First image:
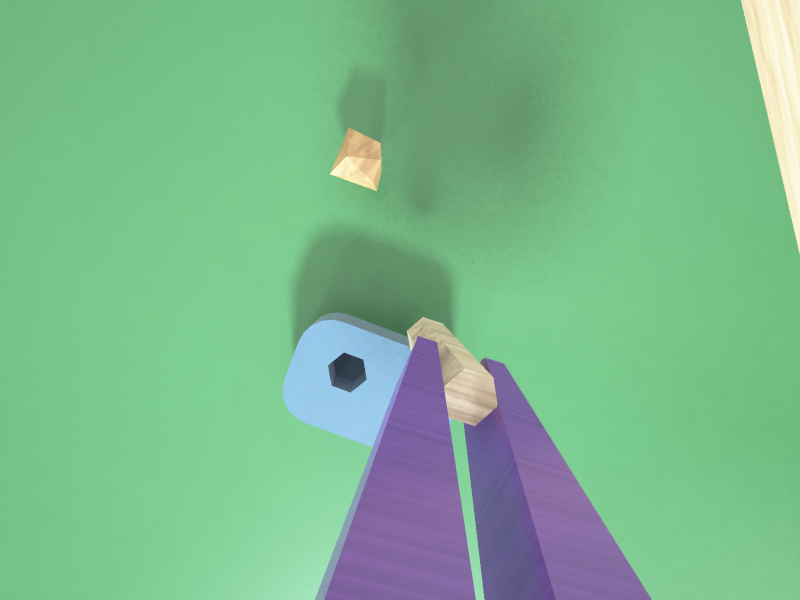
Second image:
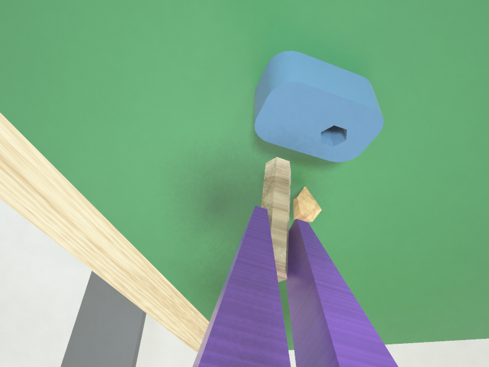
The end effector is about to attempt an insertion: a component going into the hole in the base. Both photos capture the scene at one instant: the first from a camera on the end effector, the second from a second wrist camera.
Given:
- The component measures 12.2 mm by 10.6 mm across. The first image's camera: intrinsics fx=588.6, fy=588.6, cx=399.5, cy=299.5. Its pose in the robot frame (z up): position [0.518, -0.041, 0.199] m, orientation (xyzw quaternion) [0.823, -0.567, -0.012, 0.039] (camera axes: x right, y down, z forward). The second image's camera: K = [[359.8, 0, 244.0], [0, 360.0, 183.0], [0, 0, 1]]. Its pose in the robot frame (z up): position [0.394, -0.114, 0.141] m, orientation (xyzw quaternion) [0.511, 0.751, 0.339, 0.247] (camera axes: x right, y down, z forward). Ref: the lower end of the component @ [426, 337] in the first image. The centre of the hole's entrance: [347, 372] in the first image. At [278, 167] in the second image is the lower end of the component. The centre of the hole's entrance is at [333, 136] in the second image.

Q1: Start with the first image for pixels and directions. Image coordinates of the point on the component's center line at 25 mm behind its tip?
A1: [442, 359]
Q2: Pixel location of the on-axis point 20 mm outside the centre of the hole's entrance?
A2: [342, 387]
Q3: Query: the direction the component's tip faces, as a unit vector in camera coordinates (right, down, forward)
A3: [-0.11, -0.16, 0.98]
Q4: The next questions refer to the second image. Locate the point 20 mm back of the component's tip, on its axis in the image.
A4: [276, 200]
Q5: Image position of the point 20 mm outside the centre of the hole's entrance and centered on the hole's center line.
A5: [340, 170]
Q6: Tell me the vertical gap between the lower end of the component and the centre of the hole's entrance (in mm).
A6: 8
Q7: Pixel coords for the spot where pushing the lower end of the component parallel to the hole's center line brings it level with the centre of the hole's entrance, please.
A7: [277, 154]
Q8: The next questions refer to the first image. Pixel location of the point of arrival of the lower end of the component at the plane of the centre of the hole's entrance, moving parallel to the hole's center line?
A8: [424, 333]
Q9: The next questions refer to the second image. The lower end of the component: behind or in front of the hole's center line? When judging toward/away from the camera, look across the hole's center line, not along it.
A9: Behind
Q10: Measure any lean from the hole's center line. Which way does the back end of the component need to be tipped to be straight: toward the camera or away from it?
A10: The back end needs to be tipped away from the camera.
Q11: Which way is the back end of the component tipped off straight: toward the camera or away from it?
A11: The back end is tipped toward the camera.
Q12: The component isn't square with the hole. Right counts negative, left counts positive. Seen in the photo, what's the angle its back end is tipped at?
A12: 4°
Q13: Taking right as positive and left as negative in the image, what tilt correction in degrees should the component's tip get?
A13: -4°
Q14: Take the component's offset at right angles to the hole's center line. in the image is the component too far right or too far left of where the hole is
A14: too far left
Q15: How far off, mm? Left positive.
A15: 25 mm
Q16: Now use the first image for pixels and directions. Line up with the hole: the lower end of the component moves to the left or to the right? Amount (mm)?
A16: 23 mm left
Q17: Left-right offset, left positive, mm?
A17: -23 mm
